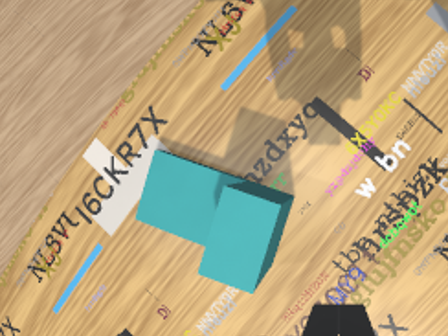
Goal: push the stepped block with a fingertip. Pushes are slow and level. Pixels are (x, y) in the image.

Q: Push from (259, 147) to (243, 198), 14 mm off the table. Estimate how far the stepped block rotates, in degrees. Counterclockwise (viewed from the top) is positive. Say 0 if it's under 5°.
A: 0
